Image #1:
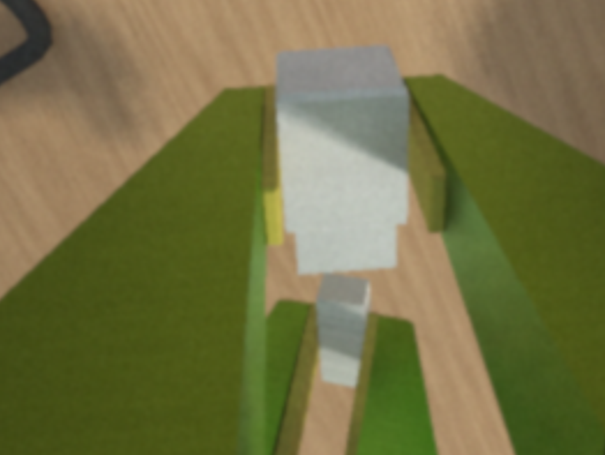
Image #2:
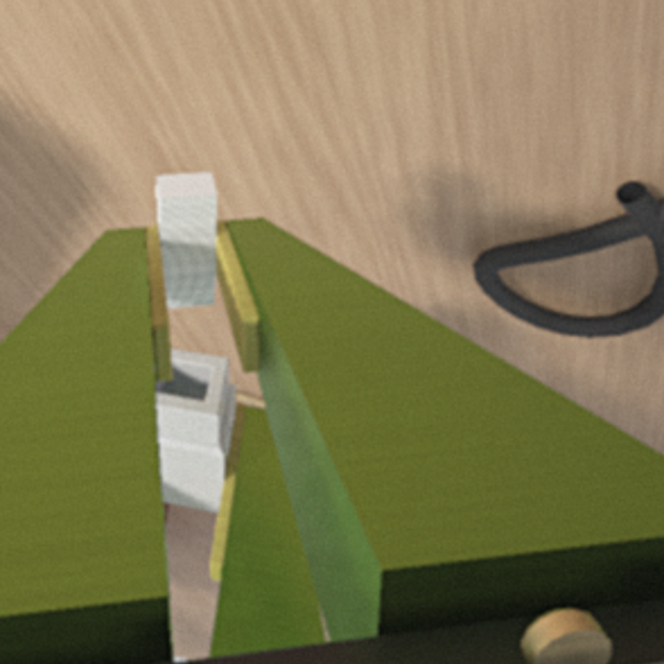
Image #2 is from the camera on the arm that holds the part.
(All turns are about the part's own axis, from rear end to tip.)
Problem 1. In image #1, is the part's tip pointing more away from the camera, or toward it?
Toward
